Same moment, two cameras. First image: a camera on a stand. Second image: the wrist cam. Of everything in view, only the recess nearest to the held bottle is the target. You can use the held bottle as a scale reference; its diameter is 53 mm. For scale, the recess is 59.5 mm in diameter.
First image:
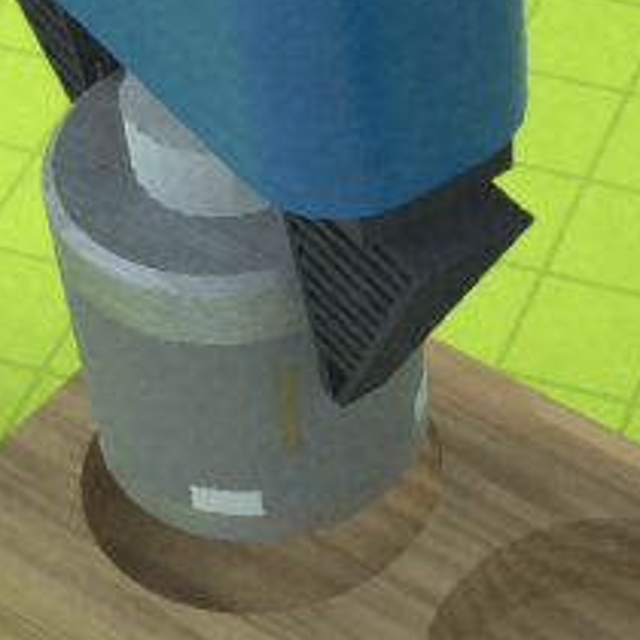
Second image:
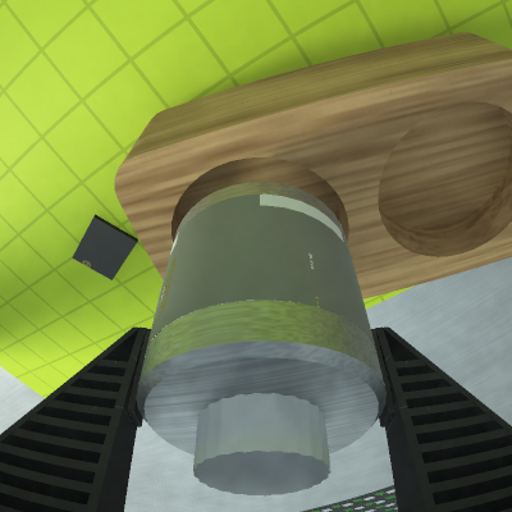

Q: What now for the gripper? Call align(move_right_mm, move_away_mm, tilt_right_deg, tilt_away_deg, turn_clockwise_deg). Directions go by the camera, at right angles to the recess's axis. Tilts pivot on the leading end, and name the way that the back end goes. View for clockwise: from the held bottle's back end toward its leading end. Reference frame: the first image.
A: align(-1.8, -0.9, 0, 0, 0)
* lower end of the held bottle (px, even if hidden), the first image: (265, 421)
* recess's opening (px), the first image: (261, 470)
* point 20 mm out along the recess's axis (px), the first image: (248, 387)
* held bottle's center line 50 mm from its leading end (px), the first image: (230, 192)
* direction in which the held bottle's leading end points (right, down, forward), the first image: [0.00, 0.58, 0.82]
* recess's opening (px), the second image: (260, 238)
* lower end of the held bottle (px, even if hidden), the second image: (260, 254)
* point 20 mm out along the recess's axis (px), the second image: (259, 279)
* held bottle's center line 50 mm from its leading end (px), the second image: (261, 394)
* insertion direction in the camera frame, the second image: [0.00, -0.53, 0.85]
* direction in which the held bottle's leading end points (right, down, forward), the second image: [-0.01, -0.53, 0.85]
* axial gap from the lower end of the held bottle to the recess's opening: 11 mm
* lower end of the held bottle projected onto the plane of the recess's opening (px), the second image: (260, 233)
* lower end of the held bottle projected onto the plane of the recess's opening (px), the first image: (272, 464)
